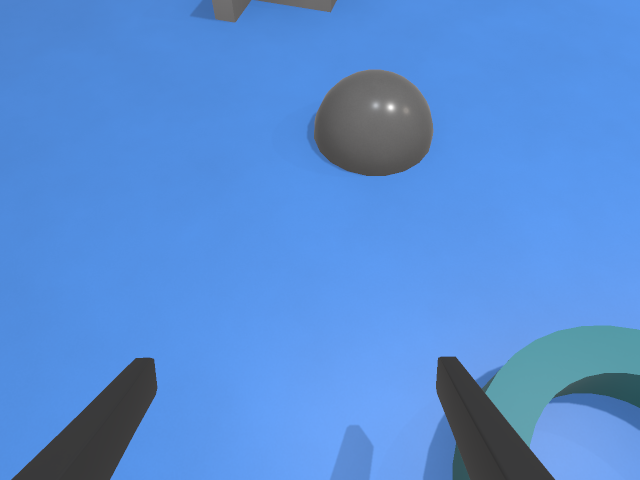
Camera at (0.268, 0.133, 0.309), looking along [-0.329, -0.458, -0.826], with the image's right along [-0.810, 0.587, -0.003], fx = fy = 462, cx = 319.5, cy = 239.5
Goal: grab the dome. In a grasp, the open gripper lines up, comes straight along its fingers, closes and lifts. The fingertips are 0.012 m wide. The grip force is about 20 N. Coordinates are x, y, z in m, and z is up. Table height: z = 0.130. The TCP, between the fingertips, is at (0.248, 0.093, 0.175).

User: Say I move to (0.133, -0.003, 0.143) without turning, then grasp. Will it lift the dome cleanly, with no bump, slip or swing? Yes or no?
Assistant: Yes

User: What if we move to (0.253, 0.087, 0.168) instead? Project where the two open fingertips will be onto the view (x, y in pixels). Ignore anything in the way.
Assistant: (139, 374) and (406, 373)

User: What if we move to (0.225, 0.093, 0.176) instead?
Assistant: (225, 329) and (491, 328)

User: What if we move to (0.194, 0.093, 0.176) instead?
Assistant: (307, 277) and (556, 276)
